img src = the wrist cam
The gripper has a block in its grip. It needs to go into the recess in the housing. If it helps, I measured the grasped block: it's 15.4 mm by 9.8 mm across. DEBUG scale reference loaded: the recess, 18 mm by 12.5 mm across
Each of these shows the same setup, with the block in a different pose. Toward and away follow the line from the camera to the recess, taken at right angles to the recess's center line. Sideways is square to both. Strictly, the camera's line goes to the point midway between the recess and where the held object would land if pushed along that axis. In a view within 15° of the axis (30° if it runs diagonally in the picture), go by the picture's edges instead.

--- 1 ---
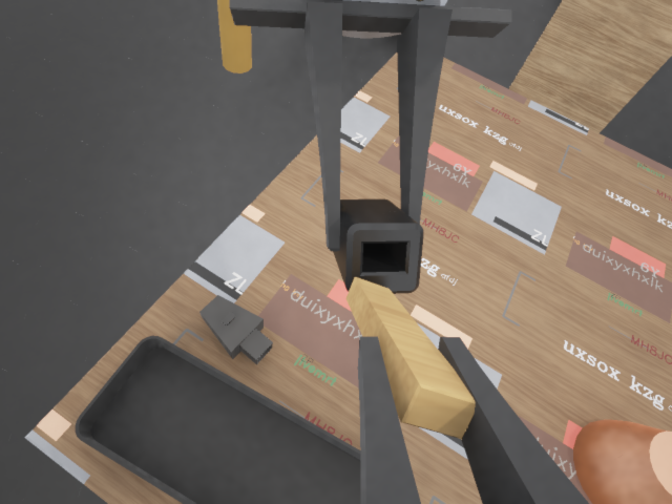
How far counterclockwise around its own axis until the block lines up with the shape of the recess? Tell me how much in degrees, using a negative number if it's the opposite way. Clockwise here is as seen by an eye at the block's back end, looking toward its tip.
21

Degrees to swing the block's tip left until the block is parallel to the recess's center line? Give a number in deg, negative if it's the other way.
-3

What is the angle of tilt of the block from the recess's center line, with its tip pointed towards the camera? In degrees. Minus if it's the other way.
-4

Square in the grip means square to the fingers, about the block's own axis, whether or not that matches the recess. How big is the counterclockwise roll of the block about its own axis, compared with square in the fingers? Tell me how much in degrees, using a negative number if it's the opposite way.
-20

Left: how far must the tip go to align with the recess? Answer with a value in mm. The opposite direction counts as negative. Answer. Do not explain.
-13
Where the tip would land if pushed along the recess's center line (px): (366, 291)

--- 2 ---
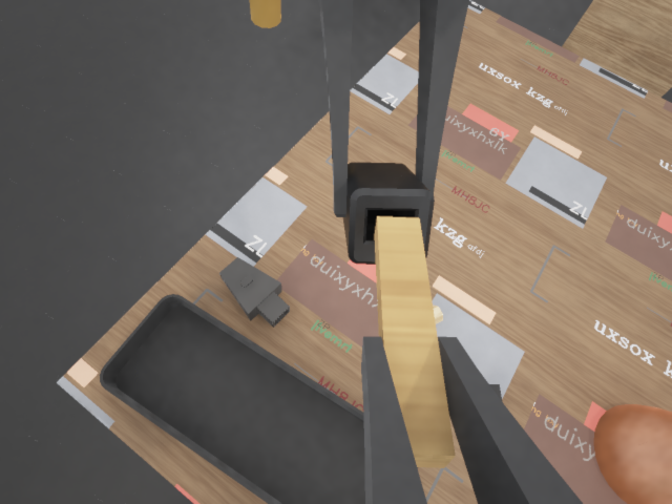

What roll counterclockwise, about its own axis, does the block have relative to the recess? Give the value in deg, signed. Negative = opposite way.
0

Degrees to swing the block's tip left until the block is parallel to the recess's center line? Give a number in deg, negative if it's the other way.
14

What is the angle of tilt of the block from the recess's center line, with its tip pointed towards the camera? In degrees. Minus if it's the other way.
22

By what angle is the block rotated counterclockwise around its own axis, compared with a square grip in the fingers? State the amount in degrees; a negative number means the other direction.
1

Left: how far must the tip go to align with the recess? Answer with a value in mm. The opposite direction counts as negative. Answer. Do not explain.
2
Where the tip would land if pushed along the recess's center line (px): (395, 223)

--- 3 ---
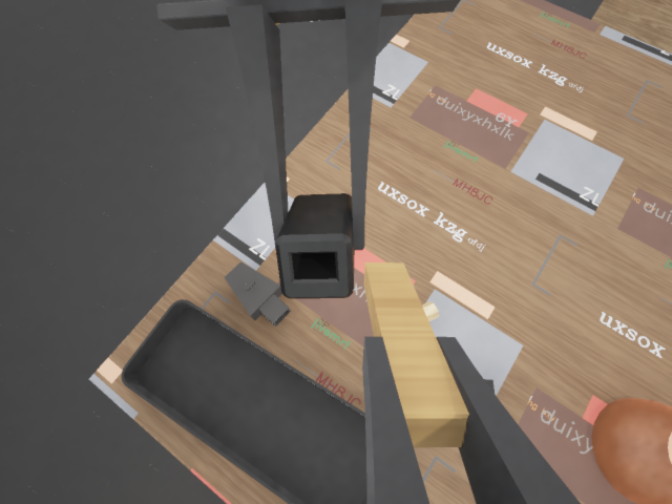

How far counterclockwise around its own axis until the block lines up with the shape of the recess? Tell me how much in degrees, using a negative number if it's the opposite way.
5

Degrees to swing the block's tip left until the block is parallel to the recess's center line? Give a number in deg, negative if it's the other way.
-5

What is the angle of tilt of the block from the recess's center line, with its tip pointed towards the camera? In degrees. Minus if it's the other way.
-4

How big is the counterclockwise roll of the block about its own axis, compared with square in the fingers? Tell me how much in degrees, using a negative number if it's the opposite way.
0

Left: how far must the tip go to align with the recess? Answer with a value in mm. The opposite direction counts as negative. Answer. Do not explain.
28
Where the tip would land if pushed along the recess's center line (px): (382, 268)

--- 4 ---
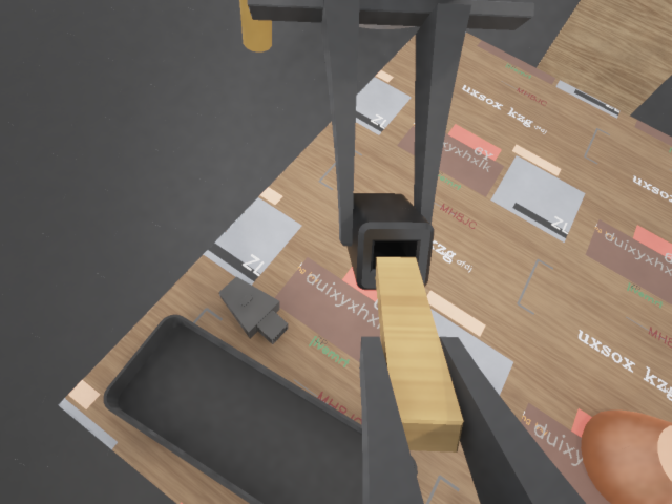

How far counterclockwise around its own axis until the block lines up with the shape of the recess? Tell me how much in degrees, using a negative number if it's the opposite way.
-1

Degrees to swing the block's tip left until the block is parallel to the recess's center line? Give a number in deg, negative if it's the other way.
8

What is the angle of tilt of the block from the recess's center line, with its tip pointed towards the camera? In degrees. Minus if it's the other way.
1

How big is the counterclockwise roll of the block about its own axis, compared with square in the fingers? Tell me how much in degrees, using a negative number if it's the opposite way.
2

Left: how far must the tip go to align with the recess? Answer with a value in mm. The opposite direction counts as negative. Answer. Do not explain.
-2
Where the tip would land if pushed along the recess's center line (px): (391, 261)

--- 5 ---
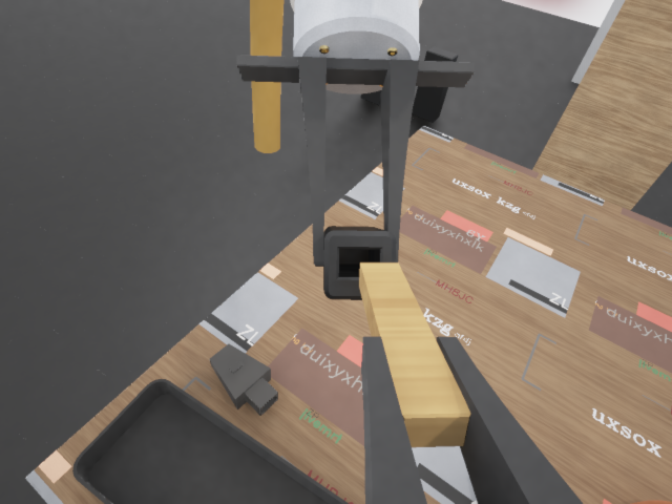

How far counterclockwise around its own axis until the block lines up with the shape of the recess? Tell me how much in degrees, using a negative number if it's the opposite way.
0

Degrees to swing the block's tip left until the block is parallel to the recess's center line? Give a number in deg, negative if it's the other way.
-1

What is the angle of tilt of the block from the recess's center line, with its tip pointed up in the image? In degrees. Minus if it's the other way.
17

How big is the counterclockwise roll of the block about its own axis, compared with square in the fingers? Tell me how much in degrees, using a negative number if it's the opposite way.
0

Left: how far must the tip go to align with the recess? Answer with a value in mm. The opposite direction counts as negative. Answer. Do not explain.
6
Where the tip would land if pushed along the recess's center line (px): (374, 268)

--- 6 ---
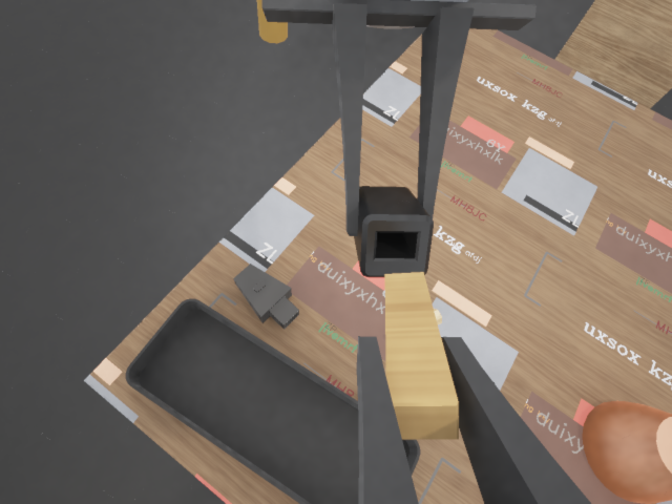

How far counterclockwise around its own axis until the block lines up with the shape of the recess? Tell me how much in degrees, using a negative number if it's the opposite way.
-8

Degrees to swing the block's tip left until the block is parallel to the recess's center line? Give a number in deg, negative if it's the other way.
5

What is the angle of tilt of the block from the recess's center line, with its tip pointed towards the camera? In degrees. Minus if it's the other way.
-8

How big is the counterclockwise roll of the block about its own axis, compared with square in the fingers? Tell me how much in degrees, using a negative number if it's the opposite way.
7

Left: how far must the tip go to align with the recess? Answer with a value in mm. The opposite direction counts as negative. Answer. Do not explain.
-3
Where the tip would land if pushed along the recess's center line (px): (396, 263)

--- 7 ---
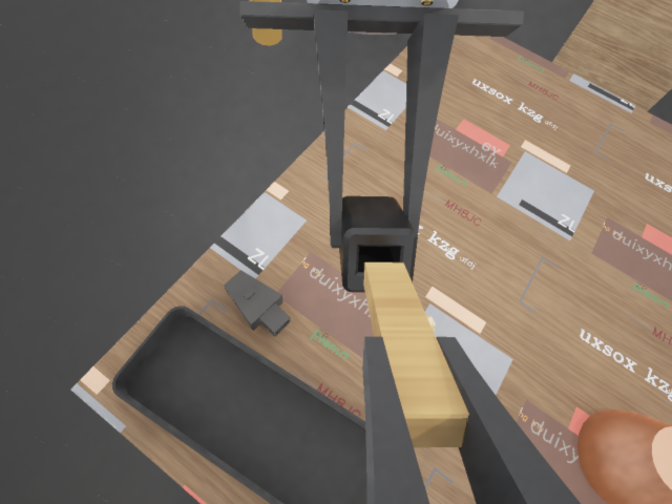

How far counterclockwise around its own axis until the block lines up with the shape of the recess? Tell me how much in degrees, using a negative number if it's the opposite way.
0

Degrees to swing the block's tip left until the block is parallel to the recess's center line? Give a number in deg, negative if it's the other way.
0

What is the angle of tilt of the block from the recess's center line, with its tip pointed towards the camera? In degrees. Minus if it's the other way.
0

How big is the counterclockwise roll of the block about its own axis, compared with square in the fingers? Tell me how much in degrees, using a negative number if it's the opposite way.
0

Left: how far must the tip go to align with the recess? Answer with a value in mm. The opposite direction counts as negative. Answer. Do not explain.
0
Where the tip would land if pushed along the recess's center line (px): (379, 260)

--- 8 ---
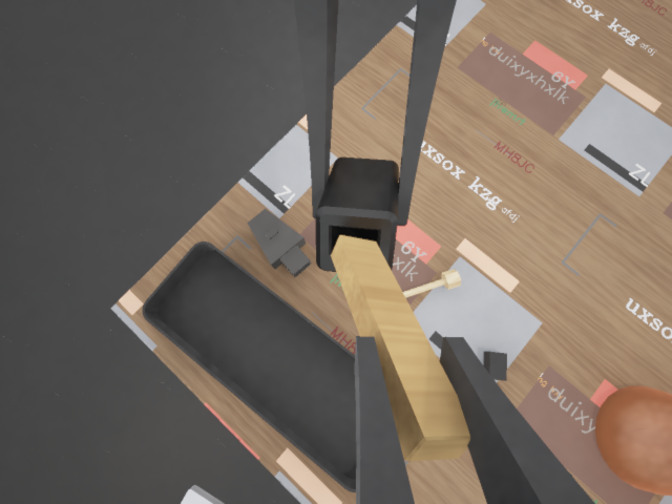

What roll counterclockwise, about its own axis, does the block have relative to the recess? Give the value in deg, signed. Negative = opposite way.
-20

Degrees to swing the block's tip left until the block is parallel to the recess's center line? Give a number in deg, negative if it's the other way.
-21

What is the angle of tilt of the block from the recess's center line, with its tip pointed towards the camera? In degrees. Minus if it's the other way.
0

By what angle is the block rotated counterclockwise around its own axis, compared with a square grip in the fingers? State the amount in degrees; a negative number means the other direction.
-19

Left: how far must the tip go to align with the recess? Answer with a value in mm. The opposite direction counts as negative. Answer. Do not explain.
0
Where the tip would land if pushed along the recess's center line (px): (353, 243)
